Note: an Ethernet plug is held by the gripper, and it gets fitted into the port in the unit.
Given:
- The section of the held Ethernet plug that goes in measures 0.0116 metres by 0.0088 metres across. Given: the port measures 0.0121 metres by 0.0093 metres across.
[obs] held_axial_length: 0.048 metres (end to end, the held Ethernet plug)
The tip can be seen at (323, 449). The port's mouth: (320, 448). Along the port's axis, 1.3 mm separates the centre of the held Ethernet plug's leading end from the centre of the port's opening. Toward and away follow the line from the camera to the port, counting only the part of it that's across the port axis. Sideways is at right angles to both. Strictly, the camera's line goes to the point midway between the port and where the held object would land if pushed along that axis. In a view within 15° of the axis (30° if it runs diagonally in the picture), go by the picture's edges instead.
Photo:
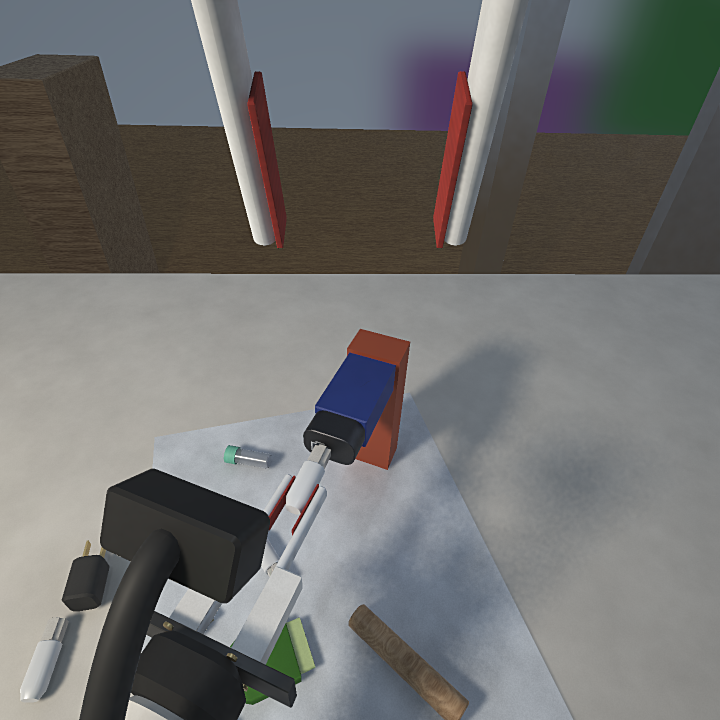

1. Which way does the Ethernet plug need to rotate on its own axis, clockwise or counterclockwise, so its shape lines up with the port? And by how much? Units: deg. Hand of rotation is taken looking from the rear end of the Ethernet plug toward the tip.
0 deg
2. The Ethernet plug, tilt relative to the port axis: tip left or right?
Left
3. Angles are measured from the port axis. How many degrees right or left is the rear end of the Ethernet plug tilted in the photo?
2° right.
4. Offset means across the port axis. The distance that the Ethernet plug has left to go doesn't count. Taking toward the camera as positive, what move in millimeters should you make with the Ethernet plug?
-2.4 mm
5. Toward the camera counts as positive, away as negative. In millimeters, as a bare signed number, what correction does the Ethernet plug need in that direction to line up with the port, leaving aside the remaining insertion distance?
-2.4
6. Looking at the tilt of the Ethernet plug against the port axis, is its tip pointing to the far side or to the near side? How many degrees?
0 deg
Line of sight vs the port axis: 56 deg
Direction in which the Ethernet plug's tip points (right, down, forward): [0.33, -0.62, 0.71]
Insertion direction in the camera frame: [0.36, -0.60, 0.71]
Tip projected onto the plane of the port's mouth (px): (324, 448)
